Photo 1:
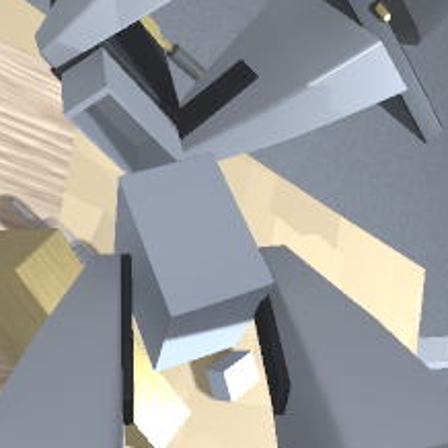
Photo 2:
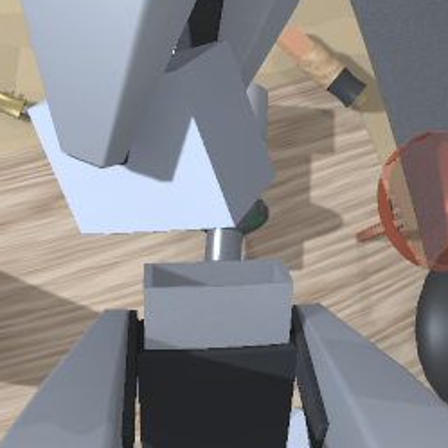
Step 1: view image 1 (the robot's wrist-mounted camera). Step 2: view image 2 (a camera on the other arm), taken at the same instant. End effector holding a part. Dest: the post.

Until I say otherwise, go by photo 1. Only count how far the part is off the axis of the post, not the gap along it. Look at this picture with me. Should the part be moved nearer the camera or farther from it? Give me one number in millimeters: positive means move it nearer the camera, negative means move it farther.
+6.0 mm
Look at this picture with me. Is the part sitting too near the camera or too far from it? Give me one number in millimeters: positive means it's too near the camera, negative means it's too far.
-6.0 mm
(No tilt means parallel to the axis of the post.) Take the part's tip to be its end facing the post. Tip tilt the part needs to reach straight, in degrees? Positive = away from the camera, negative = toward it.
+18°
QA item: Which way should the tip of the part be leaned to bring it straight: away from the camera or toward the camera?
The tip should be leaned 18° away from the camera.
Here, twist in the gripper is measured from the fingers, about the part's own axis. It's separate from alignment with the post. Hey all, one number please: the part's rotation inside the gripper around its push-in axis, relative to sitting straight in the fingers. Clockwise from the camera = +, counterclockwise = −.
4°
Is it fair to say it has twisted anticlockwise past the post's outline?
No
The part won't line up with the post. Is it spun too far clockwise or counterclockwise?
It's spun 35° too far clockwise.
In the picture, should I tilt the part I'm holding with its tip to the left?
No
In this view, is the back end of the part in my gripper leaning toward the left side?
No
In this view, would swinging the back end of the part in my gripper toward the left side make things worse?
No
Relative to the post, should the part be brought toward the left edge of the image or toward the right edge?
It should be brought toward the left edge.
